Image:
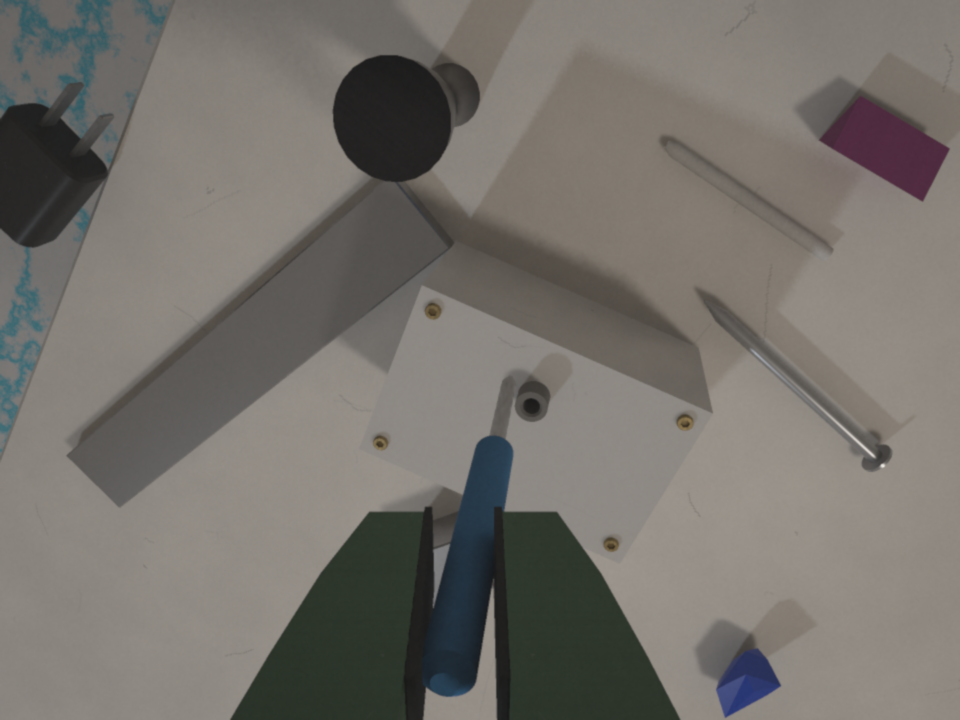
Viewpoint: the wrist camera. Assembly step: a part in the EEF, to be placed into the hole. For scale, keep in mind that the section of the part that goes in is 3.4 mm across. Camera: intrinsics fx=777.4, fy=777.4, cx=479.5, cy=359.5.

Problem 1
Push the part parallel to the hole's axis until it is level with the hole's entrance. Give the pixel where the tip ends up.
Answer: [521, 343]

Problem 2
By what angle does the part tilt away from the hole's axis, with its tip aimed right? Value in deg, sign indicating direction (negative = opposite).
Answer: -3

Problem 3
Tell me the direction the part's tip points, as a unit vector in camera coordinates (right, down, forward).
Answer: [0.12, -0.37, 0.92]

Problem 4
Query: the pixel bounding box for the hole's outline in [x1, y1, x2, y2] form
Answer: [522, 399, 539, 415]

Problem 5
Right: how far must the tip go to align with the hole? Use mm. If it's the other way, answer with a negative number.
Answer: 7.3

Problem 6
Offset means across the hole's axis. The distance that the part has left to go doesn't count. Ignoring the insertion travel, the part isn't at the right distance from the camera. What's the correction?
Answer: Move it farther from the camera.

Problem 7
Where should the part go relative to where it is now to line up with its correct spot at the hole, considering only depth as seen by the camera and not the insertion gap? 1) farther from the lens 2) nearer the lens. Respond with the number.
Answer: 1

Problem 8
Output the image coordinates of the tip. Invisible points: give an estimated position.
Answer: [510, 375]

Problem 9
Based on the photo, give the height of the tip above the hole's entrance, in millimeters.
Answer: 20.4

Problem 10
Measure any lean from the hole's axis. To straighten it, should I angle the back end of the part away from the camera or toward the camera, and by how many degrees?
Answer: Away from the camera, 2 degrees

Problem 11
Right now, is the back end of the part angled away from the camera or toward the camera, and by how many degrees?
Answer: Toward the camera, 2 degrees

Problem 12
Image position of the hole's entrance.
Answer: [531, 407]

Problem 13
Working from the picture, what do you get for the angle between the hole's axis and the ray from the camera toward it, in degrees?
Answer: 28

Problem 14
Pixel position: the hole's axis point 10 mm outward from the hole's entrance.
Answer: [526, 424]

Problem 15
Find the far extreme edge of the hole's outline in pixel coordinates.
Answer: [528, 414]

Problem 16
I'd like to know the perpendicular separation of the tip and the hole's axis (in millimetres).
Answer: 18.8
